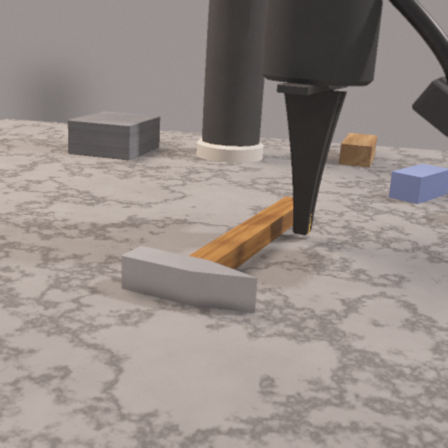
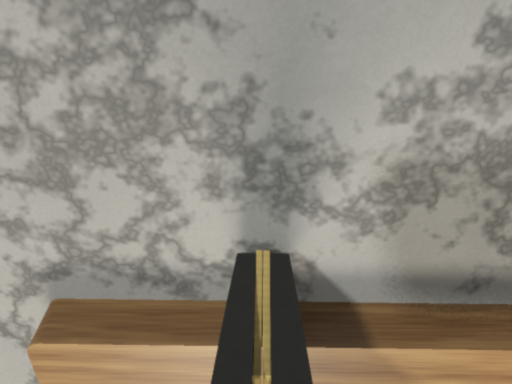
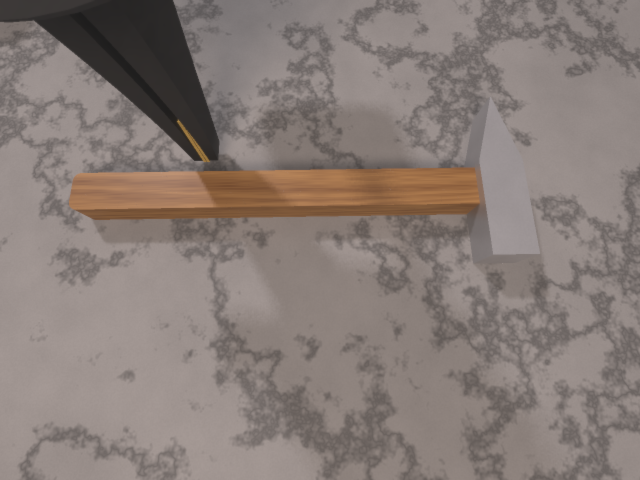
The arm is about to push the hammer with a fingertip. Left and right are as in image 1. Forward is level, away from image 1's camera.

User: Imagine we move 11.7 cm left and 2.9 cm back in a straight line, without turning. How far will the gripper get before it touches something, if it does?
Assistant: About 1.5 cm
